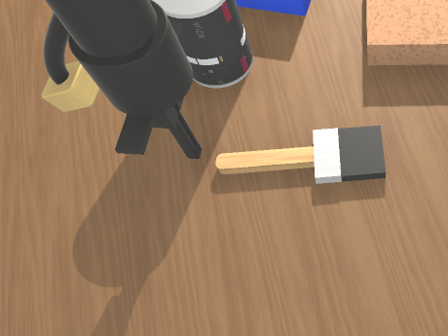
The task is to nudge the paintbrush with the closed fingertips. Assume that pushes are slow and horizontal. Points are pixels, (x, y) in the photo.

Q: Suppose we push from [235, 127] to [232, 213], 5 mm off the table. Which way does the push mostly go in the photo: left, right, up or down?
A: down

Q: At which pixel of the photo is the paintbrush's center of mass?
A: [320, 156]

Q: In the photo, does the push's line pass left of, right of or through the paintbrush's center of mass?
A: Left of it

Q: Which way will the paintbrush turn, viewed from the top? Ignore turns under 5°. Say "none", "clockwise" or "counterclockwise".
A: counterclockwise
